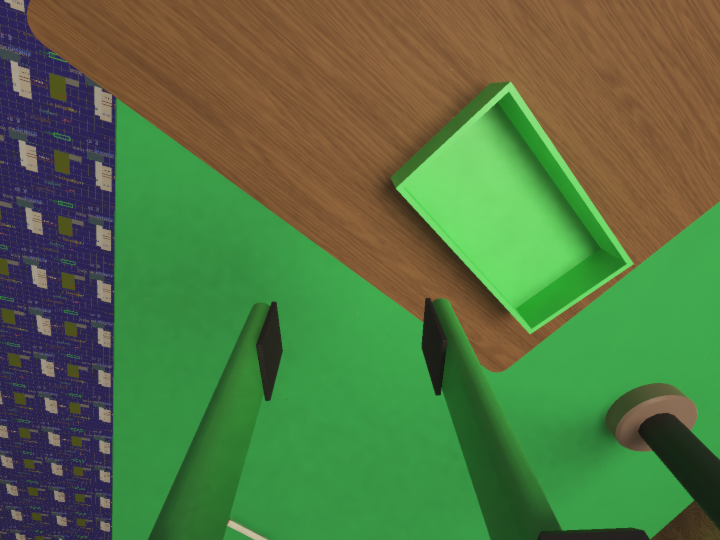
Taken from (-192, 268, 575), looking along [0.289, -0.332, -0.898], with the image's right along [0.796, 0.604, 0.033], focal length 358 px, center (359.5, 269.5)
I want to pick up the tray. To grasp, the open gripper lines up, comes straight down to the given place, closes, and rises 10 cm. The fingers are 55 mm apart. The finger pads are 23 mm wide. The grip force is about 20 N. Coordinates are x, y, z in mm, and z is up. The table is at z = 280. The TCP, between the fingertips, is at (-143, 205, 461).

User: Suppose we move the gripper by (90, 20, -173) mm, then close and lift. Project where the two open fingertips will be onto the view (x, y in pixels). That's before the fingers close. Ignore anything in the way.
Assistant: (414, 245) and (477, 244)

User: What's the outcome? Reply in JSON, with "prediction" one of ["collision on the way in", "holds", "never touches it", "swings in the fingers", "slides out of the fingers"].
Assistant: {"prediction": "holds"}

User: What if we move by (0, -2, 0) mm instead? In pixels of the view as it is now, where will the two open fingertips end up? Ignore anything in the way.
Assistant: (276, 330) and (418, 326)

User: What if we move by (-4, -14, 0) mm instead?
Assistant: (252, 346) and (392, 342)
